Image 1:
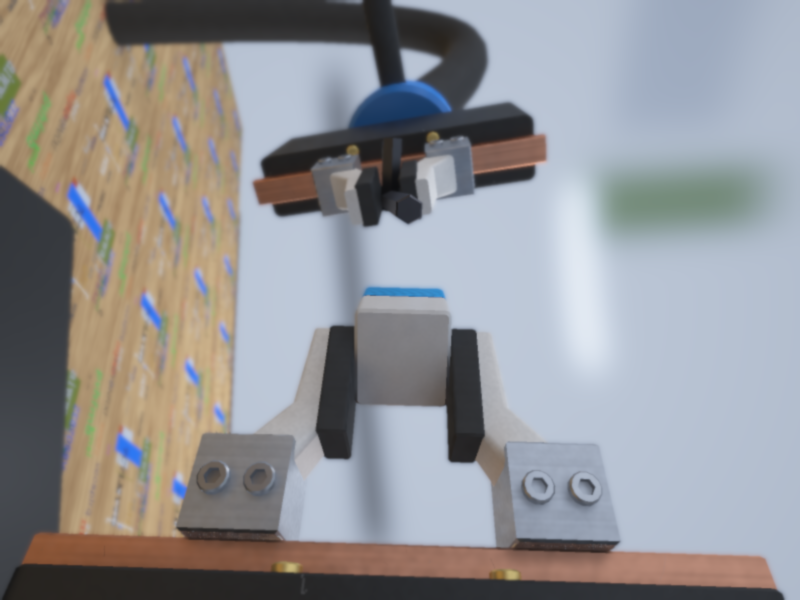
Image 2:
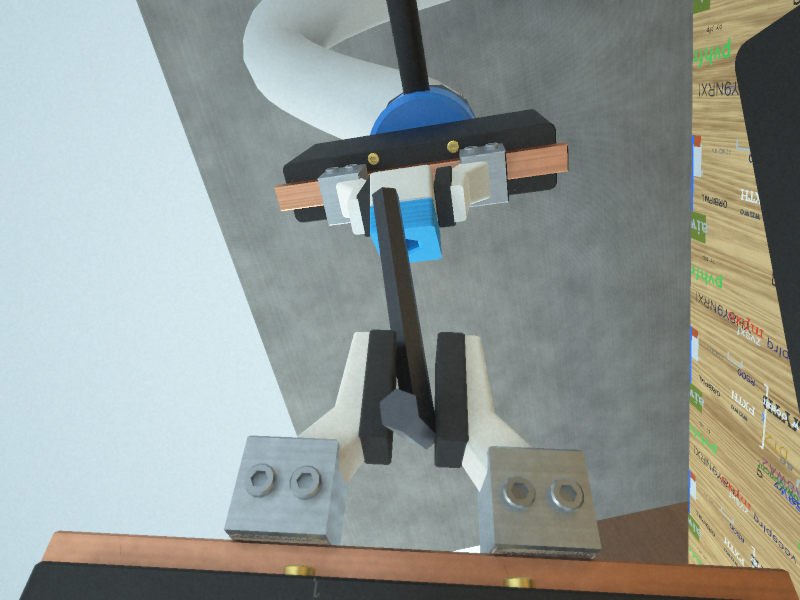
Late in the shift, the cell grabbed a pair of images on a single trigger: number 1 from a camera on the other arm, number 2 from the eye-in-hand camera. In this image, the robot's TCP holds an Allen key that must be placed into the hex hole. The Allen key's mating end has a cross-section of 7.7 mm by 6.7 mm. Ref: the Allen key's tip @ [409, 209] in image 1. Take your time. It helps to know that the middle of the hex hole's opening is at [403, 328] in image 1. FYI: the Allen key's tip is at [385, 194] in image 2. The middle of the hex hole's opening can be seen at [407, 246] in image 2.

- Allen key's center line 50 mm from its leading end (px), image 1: [392, 202]
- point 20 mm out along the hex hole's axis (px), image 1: [404, 309]
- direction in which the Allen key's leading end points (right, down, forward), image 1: [0.10, 0.23, -0.97]
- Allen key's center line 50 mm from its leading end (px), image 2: [411, 368]
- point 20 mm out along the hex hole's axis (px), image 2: [409, 302]
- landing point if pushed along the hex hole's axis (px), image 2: [385, 192]
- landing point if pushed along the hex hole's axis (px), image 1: [409, 210]
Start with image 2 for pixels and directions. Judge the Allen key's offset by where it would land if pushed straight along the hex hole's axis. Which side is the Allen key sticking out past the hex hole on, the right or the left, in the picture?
left
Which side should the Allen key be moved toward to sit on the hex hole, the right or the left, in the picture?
right
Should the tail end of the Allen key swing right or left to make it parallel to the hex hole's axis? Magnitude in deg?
left, 6 deg
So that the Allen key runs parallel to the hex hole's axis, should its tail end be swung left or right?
left
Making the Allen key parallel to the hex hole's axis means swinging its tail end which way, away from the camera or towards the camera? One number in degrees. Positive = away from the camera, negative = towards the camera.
1
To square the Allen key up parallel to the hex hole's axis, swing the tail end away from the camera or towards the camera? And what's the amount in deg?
away, 1 deg
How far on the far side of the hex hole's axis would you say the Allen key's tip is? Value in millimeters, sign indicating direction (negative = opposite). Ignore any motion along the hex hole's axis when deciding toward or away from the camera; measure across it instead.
-29.9
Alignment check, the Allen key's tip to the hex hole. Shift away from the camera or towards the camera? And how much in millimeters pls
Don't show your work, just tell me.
away, 29.9 mm
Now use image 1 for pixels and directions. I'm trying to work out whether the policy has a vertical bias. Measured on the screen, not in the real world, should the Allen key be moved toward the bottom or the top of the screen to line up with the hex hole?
Bottom
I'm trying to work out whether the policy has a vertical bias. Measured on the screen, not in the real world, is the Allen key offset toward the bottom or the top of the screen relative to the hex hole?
Top
